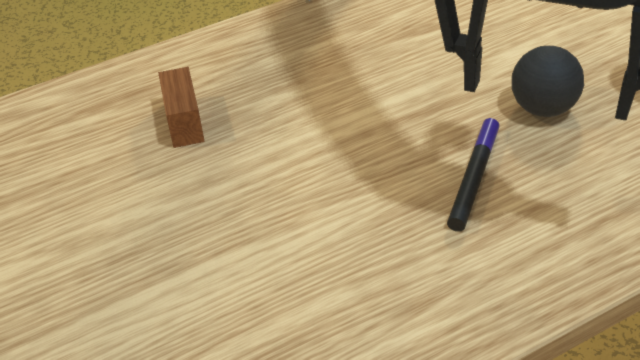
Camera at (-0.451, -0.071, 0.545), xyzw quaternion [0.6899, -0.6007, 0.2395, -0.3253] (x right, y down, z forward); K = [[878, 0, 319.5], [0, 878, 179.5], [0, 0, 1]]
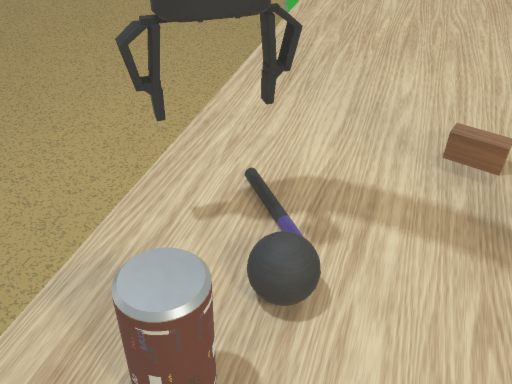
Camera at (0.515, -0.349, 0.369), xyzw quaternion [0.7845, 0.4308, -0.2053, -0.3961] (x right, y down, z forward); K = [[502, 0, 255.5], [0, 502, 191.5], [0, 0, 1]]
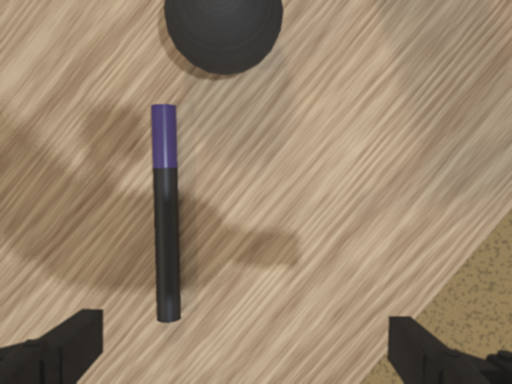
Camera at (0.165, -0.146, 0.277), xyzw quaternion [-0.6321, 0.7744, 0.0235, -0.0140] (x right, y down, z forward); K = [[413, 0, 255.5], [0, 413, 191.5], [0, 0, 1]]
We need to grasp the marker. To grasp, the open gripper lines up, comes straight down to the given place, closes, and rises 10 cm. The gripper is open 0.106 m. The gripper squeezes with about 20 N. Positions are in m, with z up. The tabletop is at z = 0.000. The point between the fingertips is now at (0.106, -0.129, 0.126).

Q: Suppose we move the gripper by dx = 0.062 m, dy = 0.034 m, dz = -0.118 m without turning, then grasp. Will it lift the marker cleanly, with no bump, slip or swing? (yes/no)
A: yes

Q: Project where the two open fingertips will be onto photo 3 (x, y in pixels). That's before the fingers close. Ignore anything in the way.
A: (100, 178) and (262, 182)

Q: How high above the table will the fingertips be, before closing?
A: 0.008 m

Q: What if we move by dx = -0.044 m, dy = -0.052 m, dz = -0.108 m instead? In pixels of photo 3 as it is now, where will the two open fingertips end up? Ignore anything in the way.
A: (262, 315) and (429, 319)

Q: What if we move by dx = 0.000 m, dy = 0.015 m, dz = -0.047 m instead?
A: (110, 299) and (328, 304)

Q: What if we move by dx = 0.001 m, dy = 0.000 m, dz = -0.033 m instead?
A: (130, 300) and (364, 305)

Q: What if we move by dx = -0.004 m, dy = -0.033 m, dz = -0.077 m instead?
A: (215, 272) and (405, 276)
